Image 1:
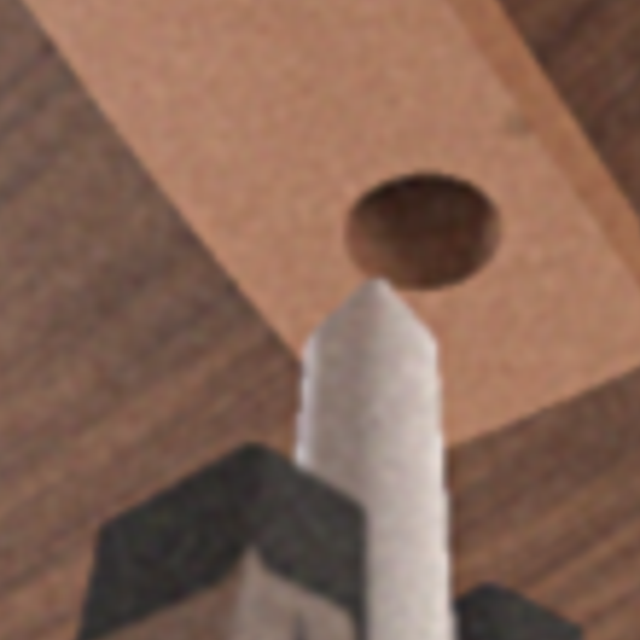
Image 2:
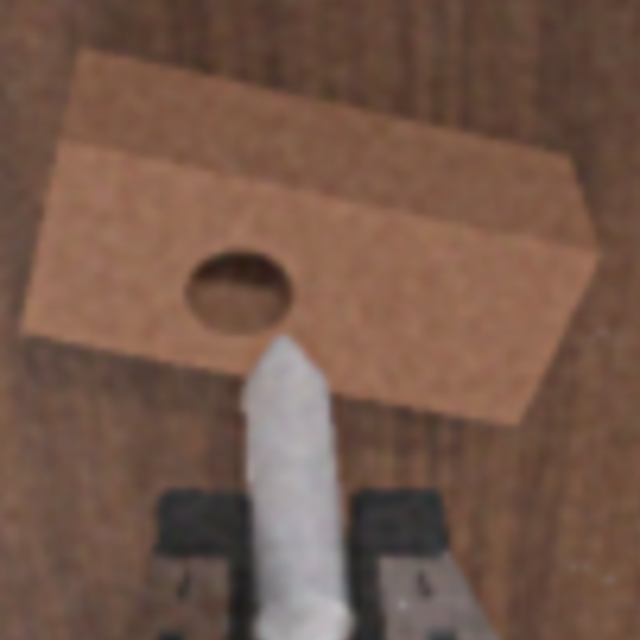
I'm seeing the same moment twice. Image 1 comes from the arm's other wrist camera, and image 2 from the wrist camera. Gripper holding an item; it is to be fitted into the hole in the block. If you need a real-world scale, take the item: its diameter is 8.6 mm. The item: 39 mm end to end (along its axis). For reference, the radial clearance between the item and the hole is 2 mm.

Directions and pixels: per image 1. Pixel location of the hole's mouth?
[423, 234]

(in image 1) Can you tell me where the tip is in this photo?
[372, 289]

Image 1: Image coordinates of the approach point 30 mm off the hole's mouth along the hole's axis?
[445, 501]

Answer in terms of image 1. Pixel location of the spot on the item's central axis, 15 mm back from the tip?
[370, 423]

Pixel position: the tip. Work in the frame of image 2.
[282, 344]

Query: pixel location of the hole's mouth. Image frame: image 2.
[239, 294]

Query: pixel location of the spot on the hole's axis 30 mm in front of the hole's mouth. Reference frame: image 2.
[237, 480]

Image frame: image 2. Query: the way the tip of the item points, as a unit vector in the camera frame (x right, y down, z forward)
[-0.03, -0.53, 0.85]

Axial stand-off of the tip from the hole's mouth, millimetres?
10.3 mm

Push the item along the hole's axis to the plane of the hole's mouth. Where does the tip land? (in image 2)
[280, 285]

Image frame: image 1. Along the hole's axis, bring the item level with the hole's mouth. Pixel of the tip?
[370, 210]

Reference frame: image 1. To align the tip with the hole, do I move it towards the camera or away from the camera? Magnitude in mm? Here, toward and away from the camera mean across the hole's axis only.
2.8 mm away
